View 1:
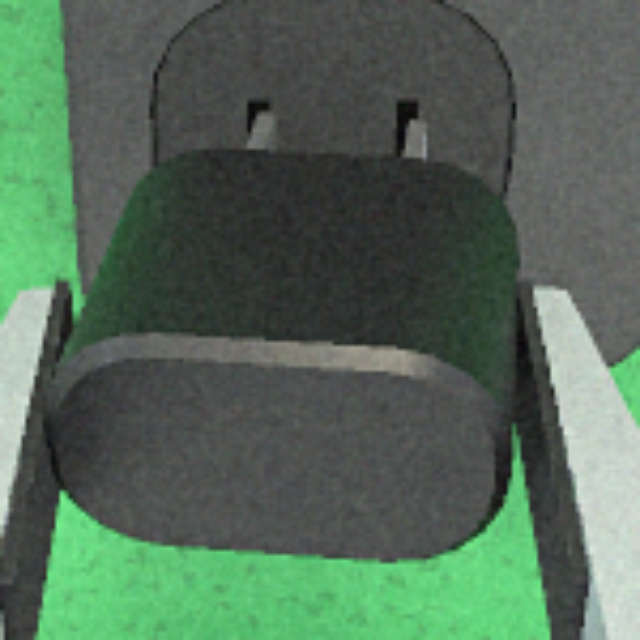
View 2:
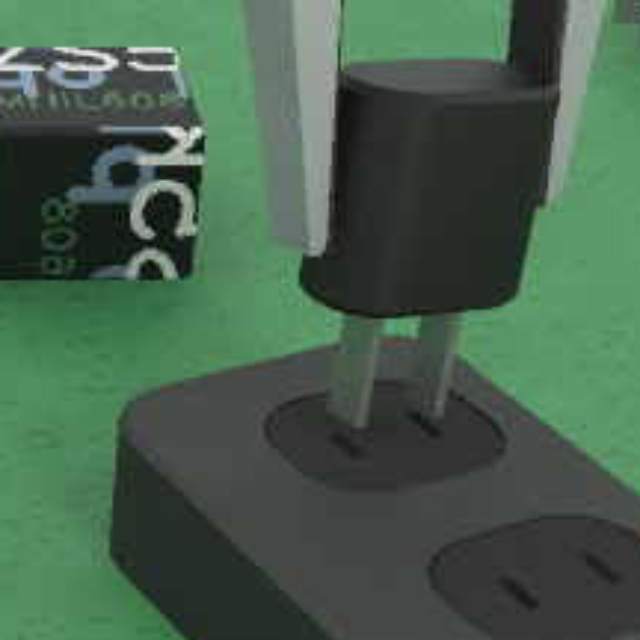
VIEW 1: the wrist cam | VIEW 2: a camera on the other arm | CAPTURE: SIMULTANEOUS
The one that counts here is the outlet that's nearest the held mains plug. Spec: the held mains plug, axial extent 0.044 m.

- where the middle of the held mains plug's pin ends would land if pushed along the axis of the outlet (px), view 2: (380, 436)
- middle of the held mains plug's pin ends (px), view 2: (384, 416)
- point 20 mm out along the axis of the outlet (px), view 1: (338, 227)
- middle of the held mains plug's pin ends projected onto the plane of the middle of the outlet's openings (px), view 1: (341, 137)
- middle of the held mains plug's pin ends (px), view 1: (342, 149)
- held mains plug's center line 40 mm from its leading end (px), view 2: (442, 109)
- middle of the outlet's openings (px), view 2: (384, 434)
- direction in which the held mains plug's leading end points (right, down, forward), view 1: [0.12, -0.57, 0.81]
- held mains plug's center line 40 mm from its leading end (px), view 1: (280, 425)
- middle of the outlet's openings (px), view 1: (332, 138)
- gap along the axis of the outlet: 0.0030 m
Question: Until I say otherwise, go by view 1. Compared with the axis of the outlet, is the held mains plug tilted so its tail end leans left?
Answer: yes
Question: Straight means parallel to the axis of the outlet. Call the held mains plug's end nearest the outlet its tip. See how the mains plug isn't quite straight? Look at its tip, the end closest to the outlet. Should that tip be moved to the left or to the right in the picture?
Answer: Left
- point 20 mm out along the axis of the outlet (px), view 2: (408, 298)
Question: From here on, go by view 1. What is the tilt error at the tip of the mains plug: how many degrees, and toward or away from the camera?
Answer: 6° toward the camera
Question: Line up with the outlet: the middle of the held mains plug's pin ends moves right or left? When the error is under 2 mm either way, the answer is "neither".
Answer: neither
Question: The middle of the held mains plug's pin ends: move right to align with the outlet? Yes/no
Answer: no
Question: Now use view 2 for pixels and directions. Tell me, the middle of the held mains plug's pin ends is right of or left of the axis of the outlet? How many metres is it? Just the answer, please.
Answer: left, 0.0005 m
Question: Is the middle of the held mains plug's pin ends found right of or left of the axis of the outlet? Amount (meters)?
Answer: left, 0.0005 m
